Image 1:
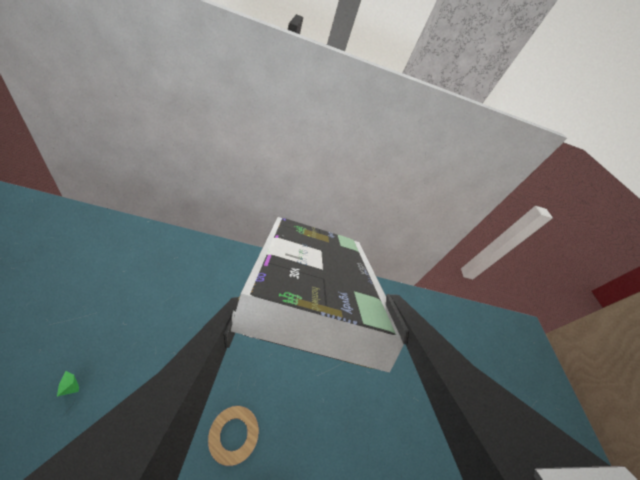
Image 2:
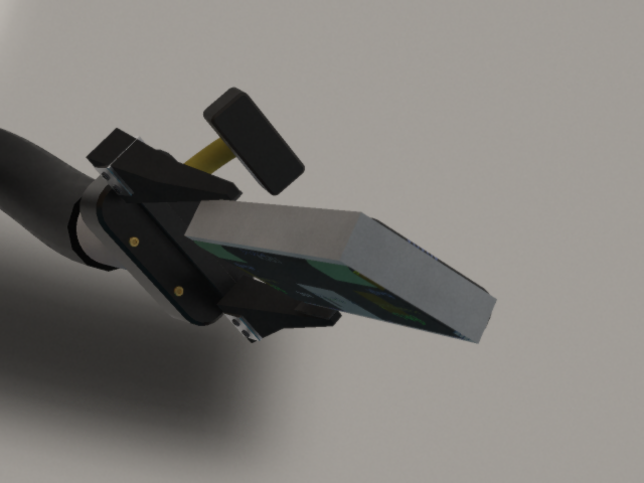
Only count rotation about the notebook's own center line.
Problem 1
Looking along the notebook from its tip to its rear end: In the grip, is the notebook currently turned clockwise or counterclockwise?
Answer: Counterclockwise
